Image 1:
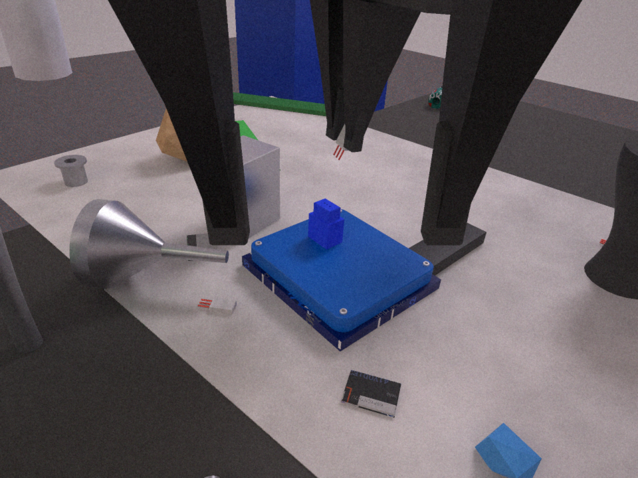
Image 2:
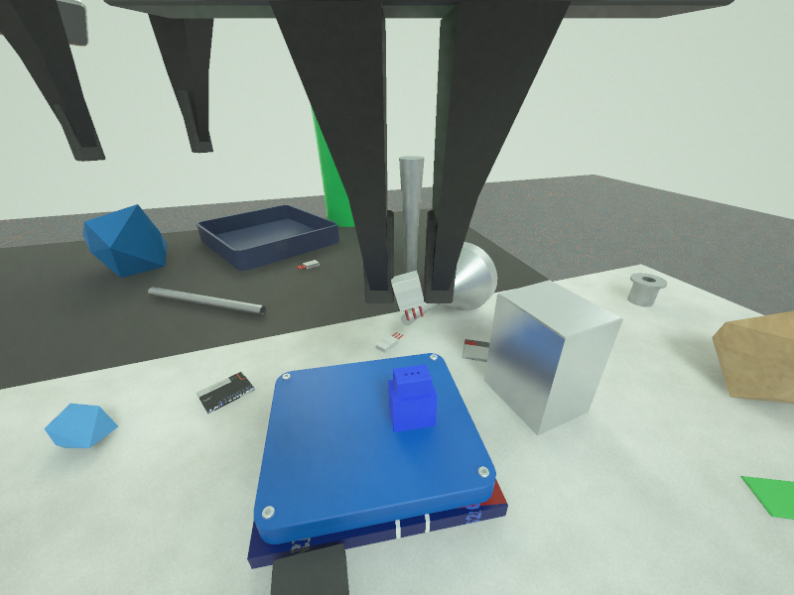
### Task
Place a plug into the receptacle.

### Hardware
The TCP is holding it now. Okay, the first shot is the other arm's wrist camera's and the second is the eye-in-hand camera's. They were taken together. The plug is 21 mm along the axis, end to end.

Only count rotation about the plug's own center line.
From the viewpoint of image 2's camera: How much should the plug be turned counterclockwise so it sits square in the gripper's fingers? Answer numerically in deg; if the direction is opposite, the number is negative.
-10
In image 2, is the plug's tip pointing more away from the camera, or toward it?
Away
